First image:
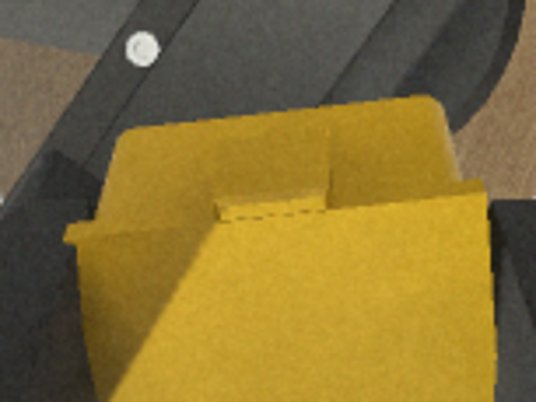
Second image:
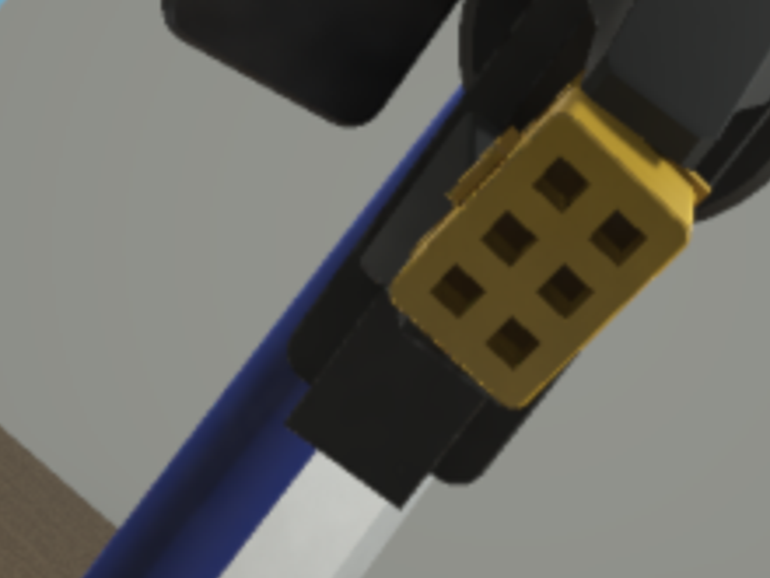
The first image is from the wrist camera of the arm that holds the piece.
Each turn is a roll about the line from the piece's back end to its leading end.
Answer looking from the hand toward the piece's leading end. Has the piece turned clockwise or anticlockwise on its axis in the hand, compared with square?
Anticlockwise
